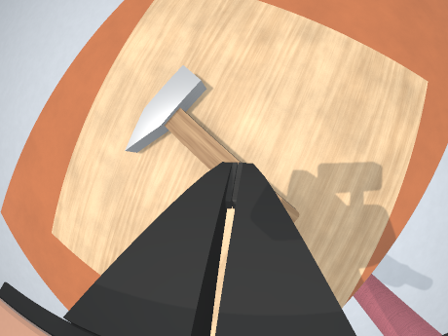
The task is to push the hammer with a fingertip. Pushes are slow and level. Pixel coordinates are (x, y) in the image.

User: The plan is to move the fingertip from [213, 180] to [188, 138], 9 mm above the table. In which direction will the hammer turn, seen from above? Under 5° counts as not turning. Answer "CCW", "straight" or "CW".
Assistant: CCW
